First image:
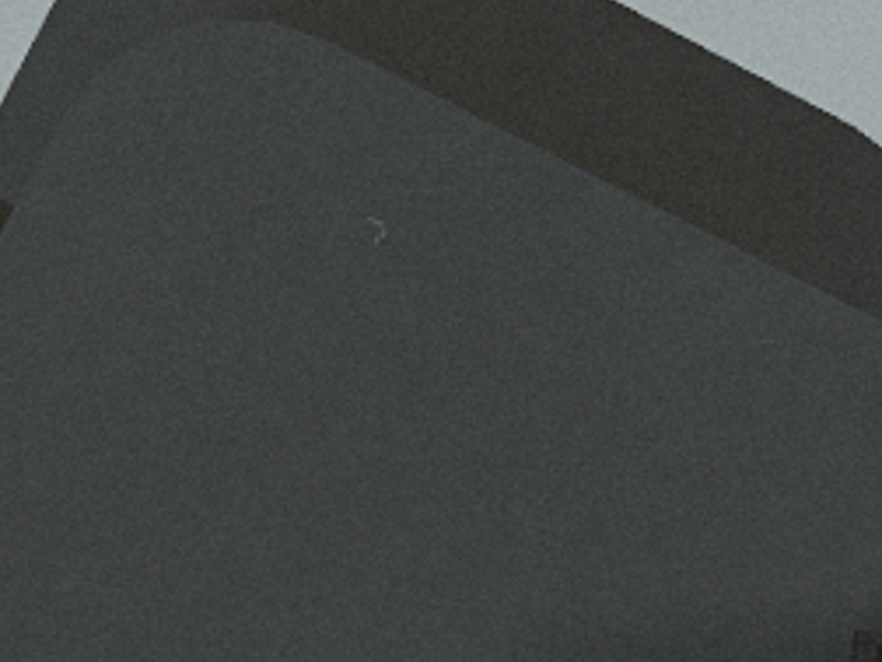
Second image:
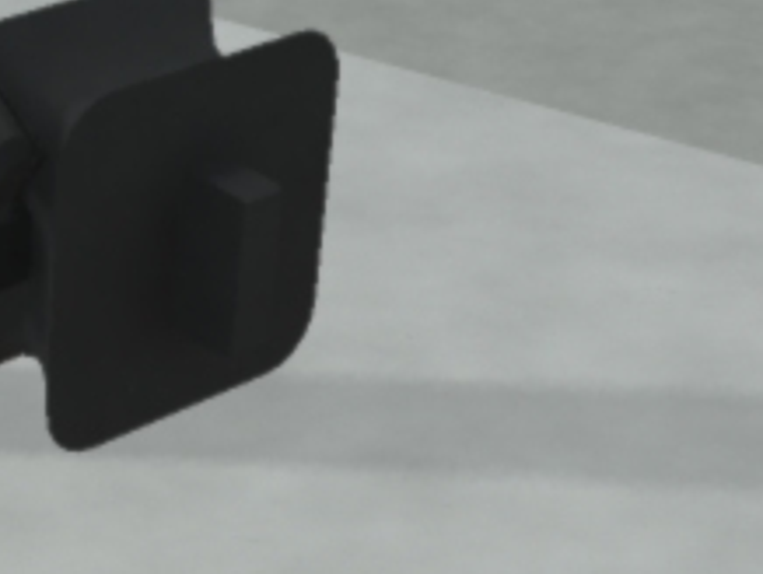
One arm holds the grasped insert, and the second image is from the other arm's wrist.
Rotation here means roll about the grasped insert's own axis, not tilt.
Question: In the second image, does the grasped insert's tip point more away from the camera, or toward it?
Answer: Toward

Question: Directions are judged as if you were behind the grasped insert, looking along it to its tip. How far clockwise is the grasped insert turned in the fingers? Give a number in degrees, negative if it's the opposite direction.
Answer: 29
